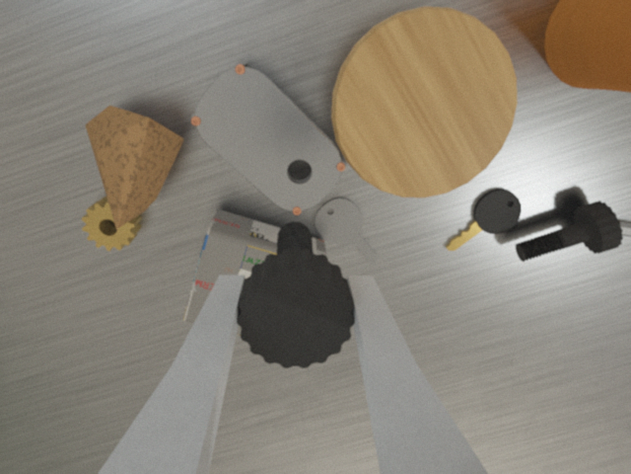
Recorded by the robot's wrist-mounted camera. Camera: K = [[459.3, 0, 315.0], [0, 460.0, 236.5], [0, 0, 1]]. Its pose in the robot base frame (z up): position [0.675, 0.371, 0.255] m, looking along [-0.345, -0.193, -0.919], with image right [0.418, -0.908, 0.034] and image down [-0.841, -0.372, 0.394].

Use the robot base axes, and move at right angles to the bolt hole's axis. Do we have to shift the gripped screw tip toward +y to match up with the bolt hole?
No
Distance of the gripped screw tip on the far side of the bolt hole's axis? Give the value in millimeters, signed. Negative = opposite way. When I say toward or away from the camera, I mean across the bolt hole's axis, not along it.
0.9
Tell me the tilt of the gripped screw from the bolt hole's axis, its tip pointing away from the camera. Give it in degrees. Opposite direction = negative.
0
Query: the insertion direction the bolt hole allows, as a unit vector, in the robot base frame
[0.00, 0.00, -1.00]
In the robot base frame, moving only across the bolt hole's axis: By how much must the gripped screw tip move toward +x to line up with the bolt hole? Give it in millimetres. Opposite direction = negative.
1.6
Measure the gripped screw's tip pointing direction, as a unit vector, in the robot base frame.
[0.00, 0.02, -1.00]
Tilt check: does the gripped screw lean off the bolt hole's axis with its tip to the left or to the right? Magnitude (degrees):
Left, 1°
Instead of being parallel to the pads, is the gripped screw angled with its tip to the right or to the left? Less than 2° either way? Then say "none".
none
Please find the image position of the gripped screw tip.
[294, 236]
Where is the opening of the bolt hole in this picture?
[299, 172]
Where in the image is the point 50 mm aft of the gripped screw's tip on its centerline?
[296, 318]
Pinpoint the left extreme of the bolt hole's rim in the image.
[286, 171]
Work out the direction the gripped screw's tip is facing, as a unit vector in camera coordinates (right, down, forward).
[-0.05, -0.40, 0.91]
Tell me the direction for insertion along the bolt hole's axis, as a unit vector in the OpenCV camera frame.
[-0.03, -0.39, 0.92]
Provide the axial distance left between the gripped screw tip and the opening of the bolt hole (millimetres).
80.9 mm
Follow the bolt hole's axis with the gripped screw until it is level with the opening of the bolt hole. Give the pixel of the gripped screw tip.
[295, 173]
